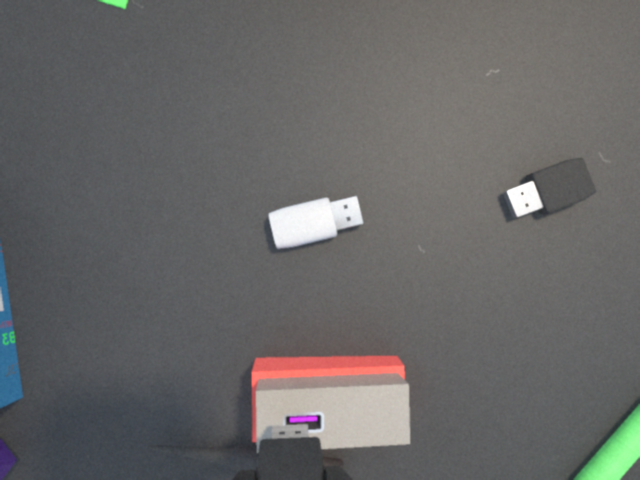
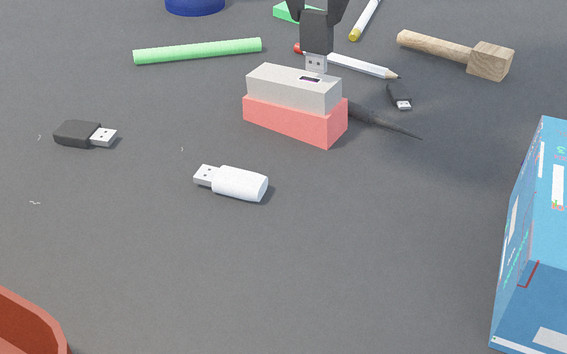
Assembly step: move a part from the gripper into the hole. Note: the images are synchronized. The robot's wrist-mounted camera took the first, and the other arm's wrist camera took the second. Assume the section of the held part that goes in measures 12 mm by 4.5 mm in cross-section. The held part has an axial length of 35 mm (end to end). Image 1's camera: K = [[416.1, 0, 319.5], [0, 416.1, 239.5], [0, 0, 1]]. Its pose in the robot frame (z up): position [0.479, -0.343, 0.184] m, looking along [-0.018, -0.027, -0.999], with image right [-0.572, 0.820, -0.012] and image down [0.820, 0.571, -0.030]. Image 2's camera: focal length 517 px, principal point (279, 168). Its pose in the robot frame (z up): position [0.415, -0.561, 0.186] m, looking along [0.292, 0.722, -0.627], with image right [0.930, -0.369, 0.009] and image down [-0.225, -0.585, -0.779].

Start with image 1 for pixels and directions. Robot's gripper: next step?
Tilt the part's back end 2.7° to the near side, pivoting on its tip. Shift the part 5 mm right. Then slide it straight in.
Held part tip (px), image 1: (290, 431)
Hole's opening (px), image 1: (303, 422)
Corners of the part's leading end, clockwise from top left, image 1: (272, 425), (307, 423), (307, 437), (272, 438)
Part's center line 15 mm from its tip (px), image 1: (290, 454)
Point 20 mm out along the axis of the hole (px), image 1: (306, 449)
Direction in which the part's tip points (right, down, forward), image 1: [-0.08, -0.02, 1.00]
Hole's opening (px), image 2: (309, 79)
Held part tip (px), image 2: (316, 70)
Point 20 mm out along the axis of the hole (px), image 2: (308, 47)
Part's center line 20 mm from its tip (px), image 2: (316, 37)
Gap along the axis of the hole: 7 mm
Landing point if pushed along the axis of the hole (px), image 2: (316, 80)
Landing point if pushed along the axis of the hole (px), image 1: (289, 423)

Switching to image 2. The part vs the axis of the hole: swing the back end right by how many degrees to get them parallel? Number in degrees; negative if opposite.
-1.8

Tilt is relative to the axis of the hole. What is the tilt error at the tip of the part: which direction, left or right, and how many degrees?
Left, 1.8°
